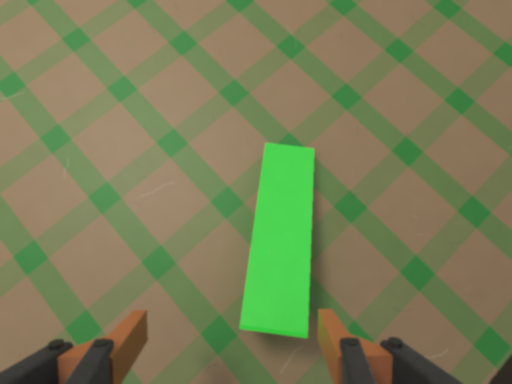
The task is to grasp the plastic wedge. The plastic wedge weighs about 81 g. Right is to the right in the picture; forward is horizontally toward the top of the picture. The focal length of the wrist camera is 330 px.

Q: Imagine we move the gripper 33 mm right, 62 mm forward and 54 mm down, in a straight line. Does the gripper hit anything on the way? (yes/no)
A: no

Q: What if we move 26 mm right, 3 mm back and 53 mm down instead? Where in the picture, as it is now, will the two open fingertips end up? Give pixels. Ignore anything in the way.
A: (219, 318) and (345, 317)

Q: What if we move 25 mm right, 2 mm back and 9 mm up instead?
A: (202, 334) and (384, 333)
